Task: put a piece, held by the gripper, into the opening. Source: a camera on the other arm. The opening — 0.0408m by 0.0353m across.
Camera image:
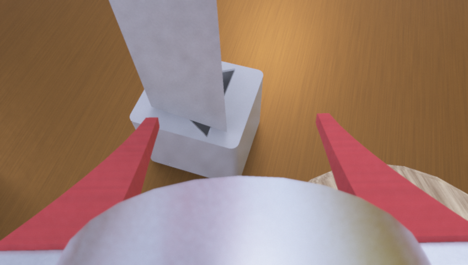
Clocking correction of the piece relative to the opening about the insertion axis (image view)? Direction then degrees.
CW 26 deg
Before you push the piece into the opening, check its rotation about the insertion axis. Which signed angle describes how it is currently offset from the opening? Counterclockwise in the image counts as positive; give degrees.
+26°
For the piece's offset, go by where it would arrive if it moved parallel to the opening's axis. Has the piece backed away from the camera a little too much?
No
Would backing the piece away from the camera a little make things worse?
No
